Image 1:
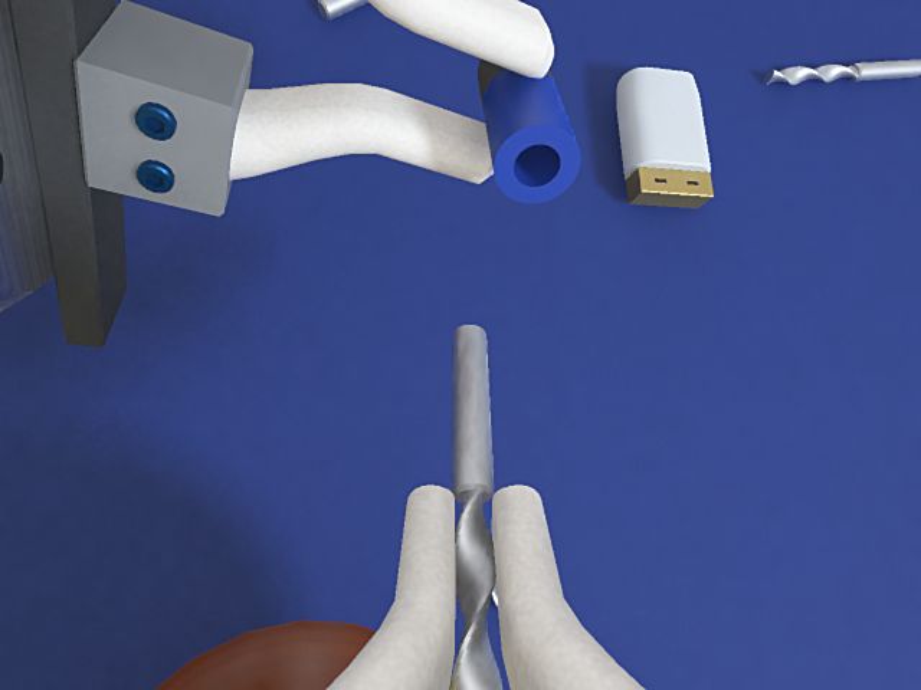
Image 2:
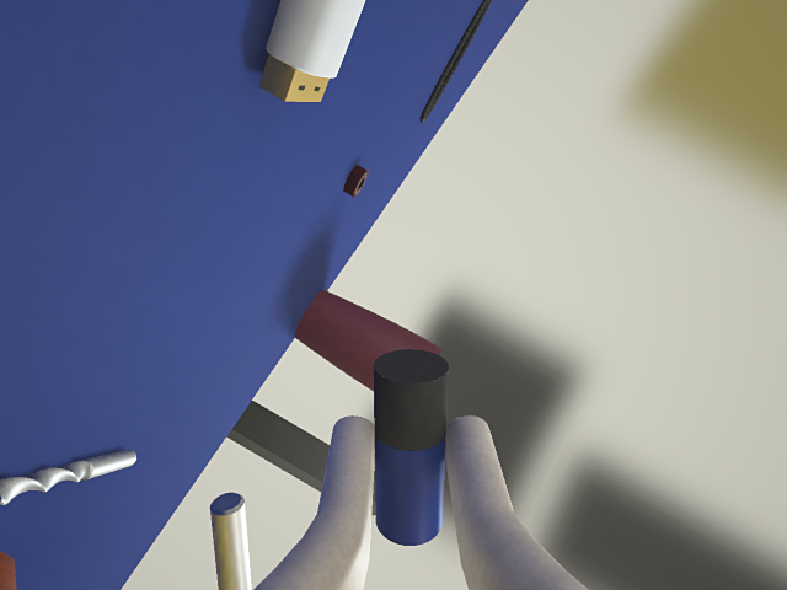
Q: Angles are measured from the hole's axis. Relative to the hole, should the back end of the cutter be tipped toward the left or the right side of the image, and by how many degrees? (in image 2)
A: Toward the right side, 2 degrees
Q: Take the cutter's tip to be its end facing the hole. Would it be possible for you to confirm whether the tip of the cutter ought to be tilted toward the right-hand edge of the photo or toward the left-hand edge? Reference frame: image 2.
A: It ought to be tilted toward the left-hand edge.
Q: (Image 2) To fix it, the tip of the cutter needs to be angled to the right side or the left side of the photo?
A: It needs to be angled to the left side.
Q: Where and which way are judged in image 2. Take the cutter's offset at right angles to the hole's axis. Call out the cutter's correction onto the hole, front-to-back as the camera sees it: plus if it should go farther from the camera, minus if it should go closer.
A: -11 mm
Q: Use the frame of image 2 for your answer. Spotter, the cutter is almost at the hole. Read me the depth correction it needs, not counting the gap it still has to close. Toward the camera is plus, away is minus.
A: +11 mm
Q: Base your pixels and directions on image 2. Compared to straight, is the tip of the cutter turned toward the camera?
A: No
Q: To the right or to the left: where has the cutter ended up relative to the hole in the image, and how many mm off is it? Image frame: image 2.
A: To the left, 30 mm
